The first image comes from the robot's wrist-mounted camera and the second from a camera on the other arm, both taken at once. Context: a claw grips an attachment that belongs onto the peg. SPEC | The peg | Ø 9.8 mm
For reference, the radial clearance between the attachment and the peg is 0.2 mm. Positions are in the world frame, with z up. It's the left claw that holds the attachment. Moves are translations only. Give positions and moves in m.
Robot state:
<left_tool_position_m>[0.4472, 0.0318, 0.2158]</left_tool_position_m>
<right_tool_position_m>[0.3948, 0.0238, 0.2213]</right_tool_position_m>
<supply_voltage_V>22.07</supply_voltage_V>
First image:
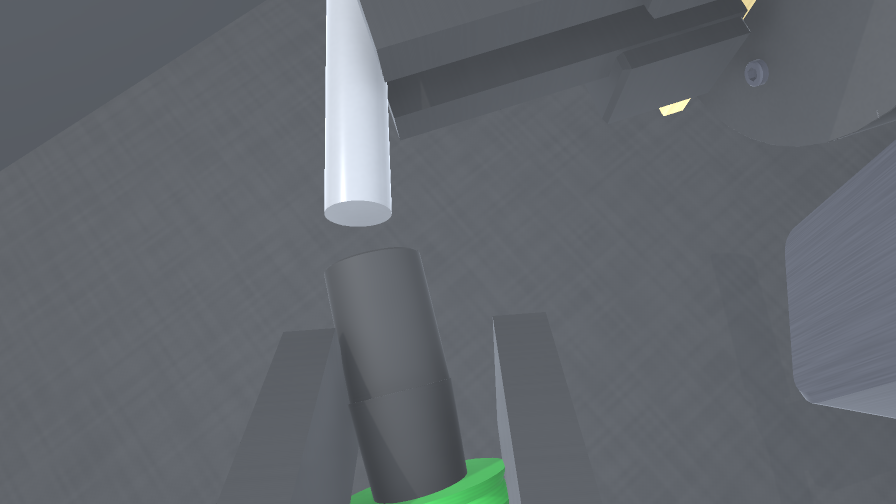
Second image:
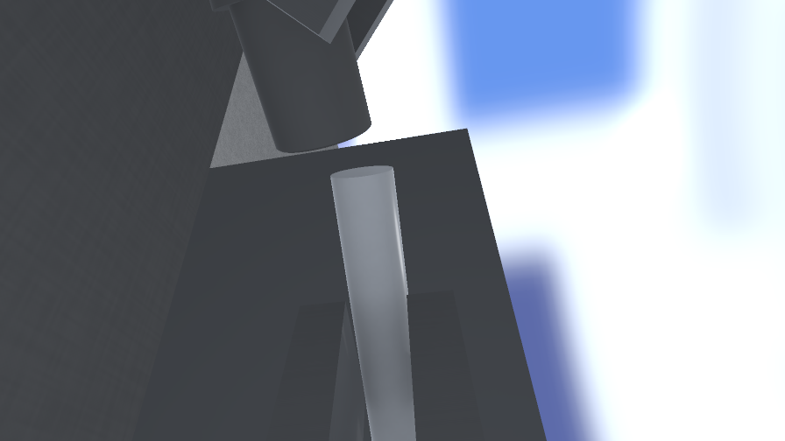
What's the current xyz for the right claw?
[0.3948, 0.0238, 0.2213]
